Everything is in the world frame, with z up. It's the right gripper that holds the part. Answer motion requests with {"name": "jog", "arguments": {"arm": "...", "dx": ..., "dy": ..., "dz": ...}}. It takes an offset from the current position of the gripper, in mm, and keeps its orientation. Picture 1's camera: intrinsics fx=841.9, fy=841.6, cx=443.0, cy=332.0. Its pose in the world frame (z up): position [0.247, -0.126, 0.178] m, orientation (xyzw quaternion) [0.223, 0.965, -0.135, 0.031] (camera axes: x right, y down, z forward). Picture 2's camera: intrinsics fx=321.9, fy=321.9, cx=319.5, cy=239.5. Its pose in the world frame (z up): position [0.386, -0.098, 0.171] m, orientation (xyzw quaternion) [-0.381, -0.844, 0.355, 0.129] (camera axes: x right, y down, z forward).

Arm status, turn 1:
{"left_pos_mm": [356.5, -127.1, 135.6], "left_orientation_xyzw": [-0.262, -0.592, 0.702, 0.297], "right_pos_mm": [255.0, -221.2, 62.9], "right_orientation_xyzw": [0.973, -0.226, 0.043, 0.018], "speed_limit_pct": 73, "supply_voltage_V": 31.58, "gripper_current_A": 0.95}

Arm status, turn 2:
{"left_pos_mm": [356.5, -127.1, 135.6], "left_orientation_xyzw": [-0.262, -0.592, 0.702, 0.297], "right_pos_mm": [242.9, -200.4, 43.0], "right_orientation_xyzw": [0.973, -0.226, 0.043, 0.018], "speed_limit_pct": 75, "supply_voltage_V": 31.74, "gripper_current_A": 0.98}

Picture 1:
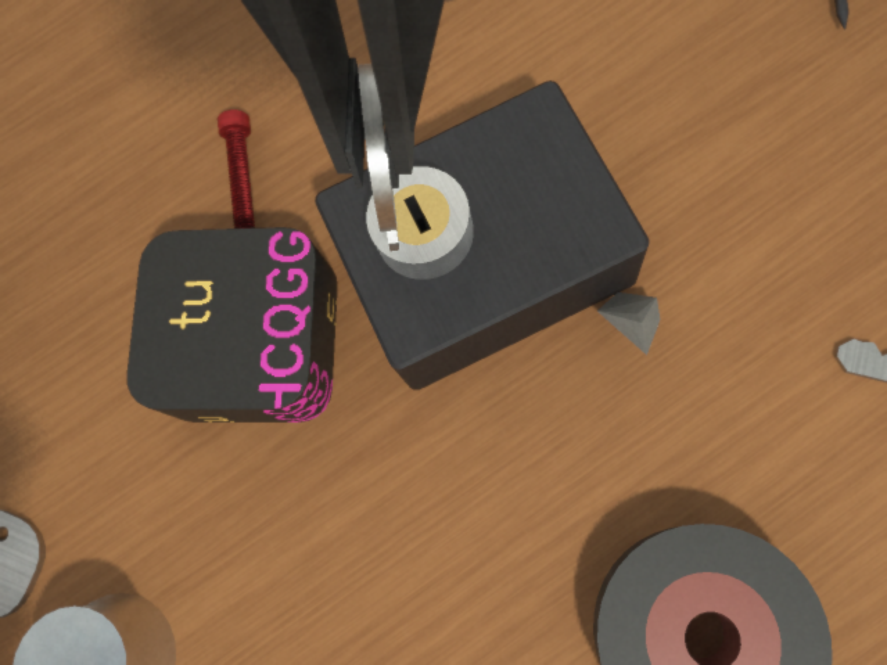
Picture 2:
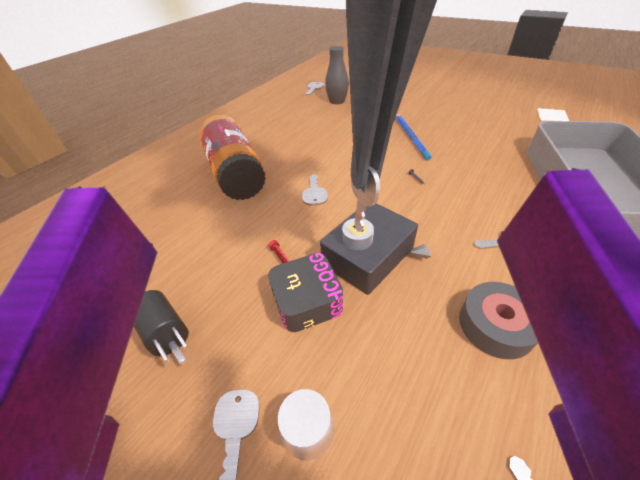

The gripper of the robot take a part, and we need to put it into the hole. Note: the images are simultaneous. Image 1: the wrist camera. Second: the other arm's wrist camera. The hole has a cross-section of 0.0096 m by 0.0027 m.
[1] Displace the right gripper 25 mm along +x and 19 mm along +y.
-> {"name": "jog", "arguments": {"arm": "right", "dx": 25.0, "dy": 19.0, "dz": 0.0}}
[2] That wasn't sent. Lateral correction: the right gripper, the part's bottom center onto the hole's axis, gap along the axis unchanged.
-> {"name": "jog", "arguments": {"arm": "right", "dx": -7.3, "dy": -5.8, "dz": 0.0}}
